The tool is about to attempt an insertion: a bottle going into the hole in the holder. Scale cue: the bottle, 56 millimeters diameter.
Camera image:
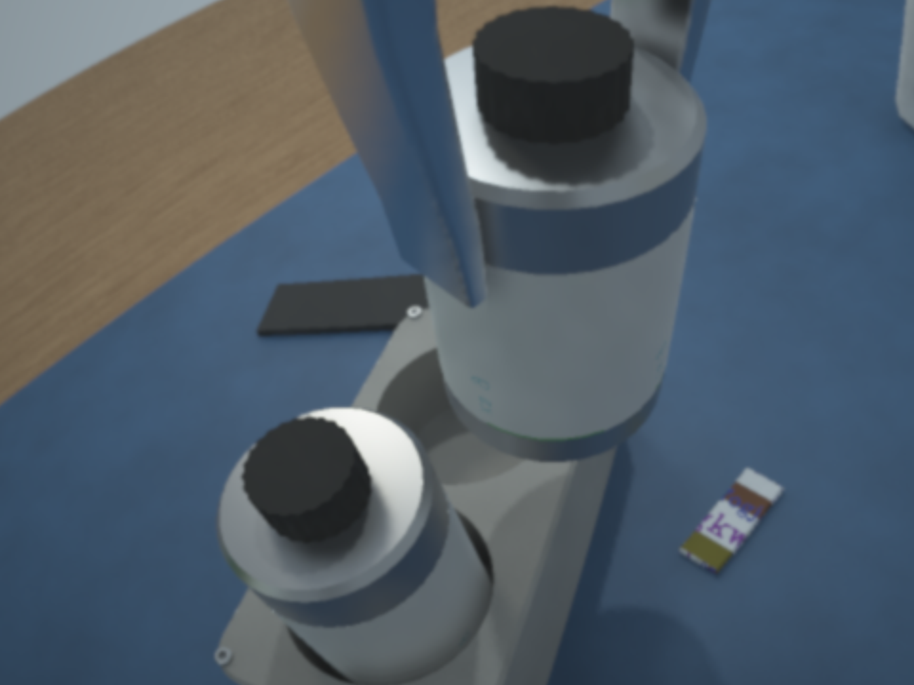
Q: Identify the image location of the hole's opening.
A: [465, 405]
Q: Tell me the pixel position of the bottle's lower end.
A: [553, 371]
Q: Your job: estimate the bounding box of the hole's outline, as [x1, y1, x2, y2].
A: [375, 337, 559, 484]
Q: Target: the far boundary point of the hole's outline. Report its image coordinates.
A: [450, 342]
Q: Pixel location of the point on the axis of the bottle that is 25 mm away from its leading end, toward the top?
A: [553, 309]
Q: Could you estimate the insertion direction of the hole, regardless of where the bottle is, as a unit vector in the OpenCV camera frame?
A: [0.15, 0.82, 0.56]
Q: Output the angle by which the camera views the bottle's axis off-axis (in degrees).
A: 36
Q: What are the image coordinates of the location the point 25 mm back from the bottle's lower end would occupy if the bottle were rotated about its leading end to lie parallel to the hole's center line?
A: [537, 302]
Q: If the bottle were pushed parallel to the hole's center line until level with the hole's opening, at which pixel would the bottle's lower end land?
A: [575, 466]
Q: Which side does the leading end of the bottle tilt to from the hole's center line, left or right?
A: left
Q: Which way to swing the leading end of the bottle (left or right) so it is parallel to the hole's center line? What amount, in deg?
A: 7° right
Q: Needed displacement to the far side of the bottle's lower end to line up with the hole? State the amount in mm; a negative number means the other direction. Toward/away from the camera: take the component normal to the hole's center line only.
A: 36.8
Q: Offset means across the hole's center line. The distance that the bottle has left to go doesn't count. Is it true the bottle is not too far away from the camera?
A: Yes
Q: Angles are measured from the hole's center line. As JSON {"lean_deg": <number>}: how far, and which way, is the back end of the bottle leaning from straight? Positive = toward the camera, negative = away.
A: {"lean_deg": 8}
